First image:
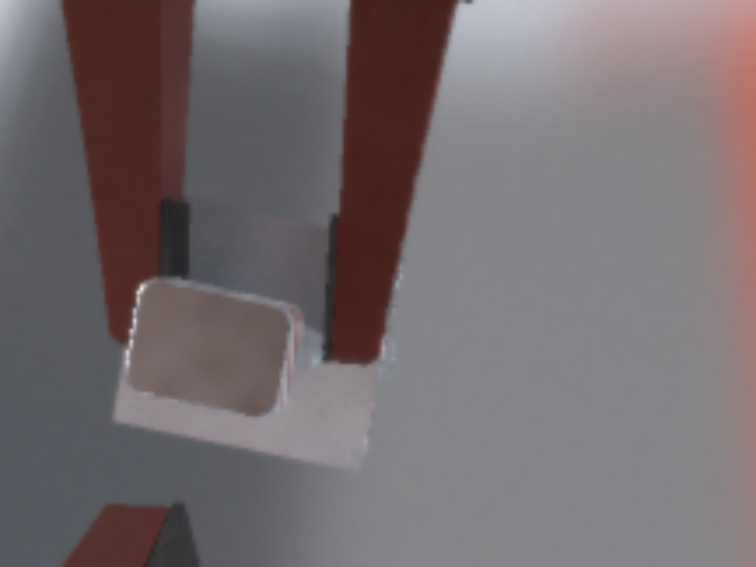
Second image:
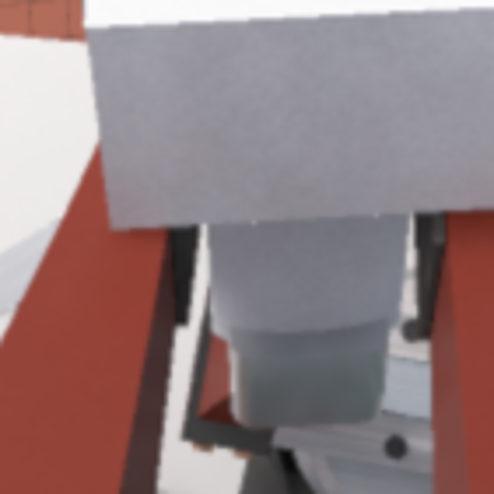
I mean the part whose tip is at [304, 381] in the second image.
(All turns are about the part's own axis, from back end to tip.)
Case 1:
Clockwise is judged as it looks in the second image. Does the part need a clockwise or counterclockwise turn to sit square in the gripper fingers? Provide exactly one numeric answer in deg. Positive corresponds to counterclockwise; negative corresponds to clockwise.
-8
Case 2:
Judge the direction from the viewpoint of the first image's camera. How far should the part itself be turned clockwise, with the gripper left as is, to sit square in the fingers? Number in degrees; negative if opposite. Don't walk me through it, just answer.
-8
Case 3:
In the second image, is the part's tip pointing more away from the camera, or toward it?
Away
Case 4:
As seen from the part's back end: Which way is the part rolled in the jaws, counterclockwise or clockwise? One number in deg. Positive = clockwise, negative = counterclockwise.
-8
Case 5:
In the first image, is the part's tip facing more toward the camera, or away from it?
Toward
